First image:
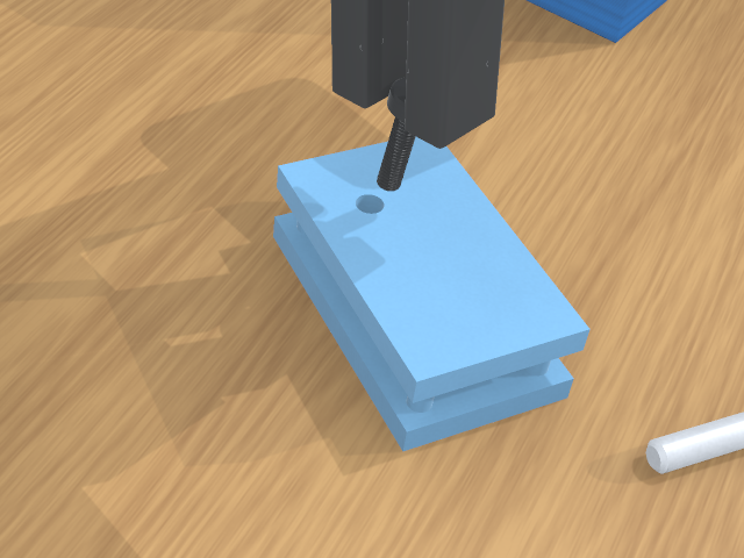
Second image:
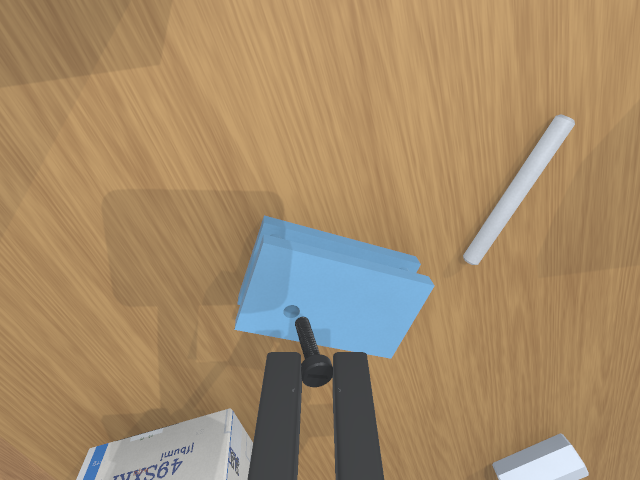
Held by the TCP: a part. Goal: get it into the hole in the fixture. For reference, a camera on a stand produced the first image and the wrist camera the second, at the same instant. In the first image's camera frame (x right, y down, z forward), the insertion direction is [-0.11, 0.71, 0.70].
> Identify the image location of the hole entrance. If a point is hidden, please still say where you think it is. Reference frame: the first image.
[369, 204]

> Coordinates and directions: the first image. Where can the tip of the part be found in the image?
[388, 183]

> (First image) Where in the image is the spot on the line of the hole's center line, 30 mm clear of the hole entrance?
[386, 83]

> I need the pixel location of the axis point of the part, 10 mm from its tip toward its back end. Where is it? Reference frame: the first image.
[399, 146]

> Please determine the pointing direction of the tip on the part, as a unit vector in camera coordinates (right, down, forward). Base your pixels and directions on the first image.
[-0.21, 0.64, 0.74]

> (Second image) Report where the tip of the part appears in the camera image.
[301, 322]

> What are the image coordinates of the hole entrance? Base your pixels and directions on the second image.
[291, 311]

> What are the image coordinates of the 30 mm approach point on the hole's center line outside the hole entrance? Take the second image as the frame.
[297, 380]

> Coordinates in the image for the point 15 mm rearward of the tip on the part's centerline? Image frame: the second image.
[311, 353]

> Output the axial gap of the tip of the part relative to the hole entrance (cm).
0.7

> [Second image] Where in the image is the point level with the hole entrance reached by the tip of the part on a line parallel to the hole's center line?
[300, 308]

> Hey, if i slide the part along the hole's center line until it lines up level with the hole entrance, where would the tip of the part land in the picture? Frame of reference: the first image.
[384, 209]

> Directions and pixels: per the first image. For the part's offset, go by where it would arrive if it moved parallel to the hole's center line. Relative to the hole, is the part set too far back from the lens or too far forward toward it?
Too far forward toward the lens, 1 mm.

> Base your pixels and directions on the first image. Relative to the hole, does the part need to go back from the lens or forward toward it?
Back from the lens, 1 mm.

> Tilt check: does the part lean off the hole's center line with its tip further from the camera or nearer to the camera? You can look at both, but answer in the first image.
further

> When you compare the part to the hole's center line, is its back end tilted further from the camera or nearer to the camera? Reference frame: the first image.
nearer

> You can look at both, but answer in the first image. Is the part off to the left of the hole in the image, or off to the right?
It's off to the right.

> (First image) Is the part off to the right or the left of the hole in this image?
The right
